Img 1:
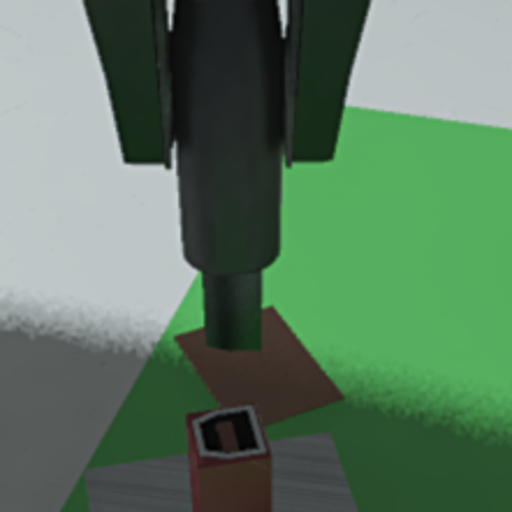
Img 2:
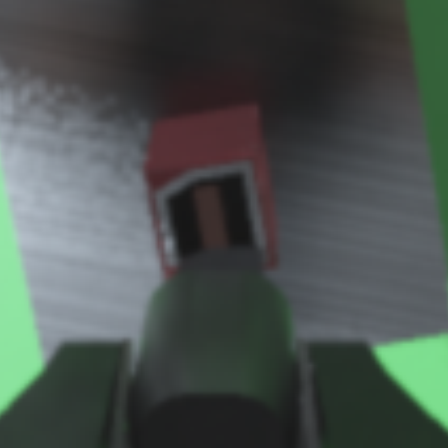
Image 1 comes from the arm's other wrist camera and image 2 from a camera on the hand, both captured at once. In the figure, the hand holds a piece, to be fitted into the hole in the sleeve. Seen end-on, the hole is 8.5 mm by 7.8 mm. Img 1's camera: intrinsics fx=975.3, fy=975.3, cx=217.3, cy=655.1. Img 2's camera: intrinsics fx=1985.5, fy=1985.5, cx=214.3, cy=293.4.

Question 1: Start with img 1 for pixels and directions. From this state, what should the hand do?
Roll the piece 10 degrees anticlockwise, as seen from its tail end. Move the piece 1.2 mm to the left and 1.7 mm further from the camera. Then guide it straight in.
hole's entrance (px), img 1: [227, 433]
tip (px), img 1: [233, 332]
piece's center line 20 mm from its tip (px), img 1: [230, 185]
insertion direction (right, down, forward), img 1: [0.03, 0.56, 0.83]
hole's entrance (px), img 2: [210, 221]
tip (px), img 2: [220, 292]
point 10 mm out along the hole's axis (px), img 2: [208, 246]
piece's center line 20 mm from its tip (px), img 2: [216, 361]
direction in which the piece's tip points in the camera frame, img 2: [0.02, -0.27, 0.96]
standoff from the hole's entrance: 19.1 mm
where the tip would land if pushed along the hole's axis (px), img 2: [223, 238]
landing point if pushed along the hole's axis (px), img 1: [235, 441]
